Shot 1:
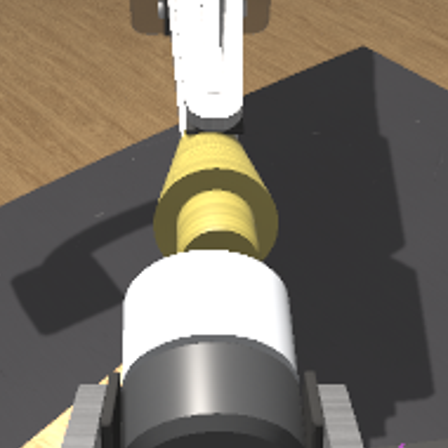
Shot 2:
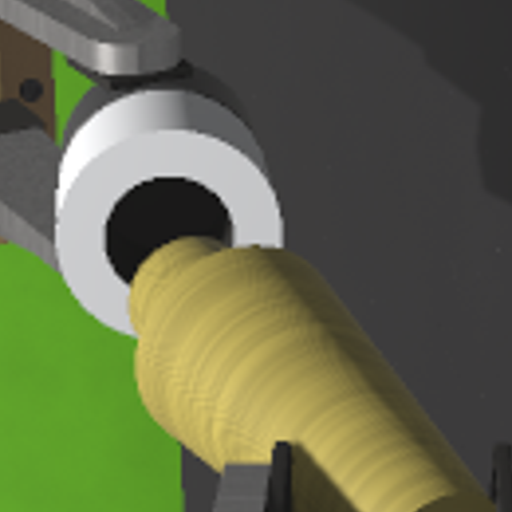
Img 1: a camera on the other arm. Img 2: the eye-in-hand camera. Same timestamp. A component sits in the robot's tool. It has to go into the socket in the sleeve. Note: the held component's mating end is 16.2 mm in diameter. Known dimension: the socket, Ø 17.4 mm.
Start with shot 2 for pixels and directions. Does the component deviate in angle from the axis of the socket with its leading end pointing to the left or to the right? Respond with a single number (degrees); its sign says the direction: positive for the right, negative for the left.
-17.5
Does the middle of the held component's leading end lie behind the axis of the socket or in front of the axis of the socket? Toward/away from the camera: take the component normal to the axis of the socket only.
Behind
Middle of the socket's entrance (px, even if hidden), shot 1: (206,308)
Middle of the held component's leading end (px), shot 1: (219,265)
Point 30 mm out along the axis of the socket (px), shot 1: (201,199)
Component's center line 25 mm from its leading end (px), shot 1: (214,211)
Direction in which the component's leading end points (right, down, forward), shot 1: [0.04, 0.54, -0.84]
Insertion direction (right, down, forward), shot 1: [0.04, 0.77, -0.63]
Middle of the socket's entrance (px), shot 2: (169,238)
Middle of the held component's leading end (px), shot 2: (186,294)
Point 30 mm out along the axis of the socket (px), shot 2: (180,332)
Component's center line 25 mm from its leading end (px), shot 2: (264,373)
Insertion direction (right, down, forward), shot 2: [-0.15, -0.47, 0.87]
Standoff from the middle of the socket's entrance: 12.5 mm
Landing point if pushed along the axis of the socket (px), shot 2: (181,257)
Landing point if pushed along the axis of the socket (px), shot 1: (222,314)
